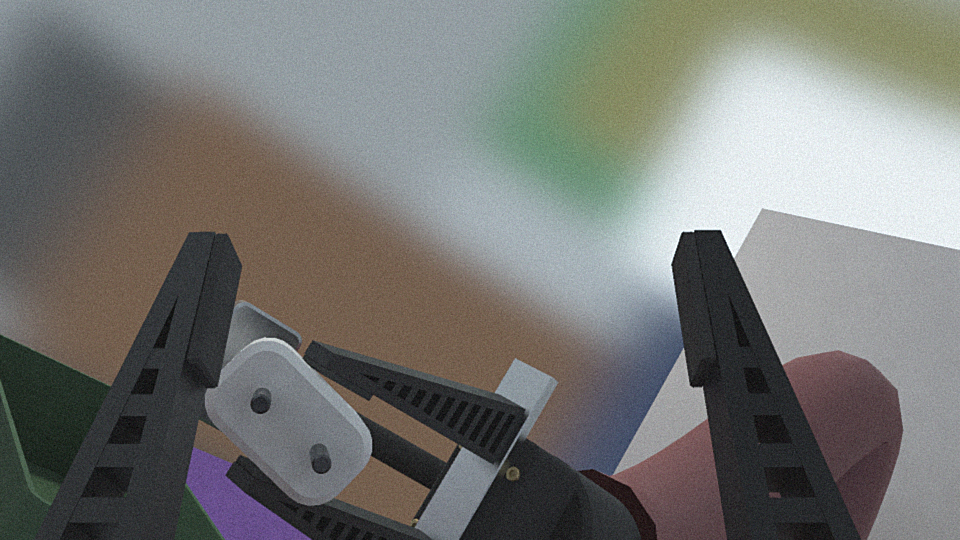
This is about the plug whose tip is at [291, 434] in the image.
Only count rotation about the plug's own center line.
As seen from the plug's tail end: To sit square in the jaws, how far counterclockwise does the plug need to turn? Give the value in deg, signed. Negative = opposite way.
-13
